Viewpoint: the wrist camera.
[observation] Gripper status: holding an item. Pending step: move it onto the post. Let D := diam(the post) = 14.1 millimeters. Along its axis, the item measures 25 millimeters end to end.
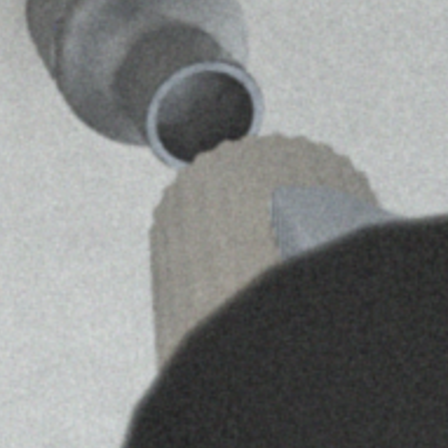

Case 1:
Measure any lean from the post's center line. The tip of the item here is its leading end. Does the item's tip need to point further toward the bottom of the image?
Yes
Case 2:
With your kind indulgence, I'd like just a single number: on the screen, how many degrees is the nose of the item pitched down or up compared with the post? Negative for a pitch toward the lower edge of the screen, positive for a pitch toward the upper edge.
+7°
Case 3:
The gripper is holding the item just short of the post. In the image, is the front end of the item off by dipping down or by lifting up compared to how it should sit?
up
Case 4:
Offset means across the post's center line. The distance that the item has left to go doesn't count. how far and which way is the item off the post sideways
4.0 mm left
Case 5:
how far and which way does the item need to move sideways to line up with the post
4.0 mm right
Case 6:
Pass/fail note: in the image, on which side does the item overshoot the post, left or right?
Left
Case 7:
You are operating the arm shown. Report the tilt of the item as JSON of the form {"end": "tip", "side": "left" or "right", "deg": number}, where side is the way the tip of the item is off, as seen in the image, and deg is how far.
{"end": "tip", "side": "right", "deg": 10}
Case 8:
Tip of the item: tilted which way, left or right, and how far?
10° to the right
